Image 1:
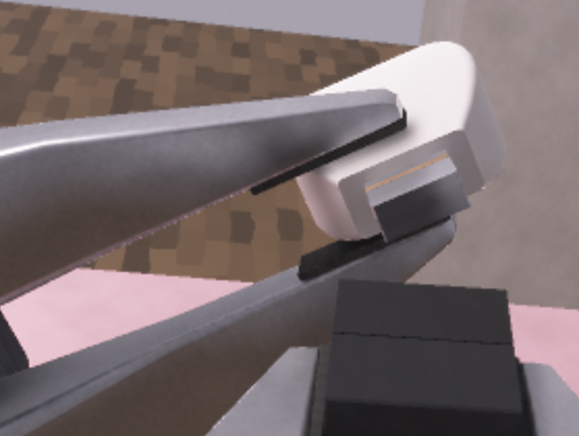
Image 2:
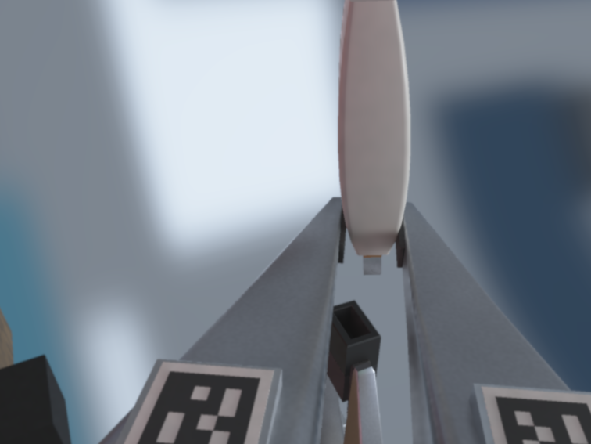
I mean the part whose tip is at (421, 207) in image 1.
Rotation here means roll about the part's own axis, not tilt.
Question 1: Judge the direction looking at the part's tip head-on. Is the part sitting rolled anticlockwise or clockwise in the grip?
Clockwise
